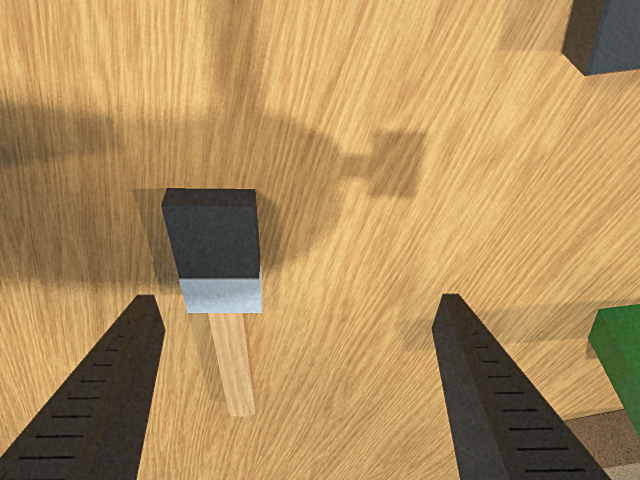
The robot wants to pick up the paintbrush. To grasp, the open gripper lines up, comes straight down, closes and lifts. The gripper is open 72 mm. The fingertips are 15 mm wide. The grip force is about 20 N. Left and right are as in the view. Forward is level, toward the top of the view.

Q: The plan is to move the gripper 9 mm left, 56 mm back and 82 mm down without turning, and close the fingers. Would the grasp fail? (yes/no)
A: yes

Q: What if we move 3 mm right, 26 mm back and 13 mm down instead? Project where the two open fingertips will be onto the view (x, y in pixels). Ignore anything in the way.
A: [197, 331] and [424, 329]

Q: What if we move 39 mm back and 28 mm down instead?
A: [202, 318] and [402, 316]
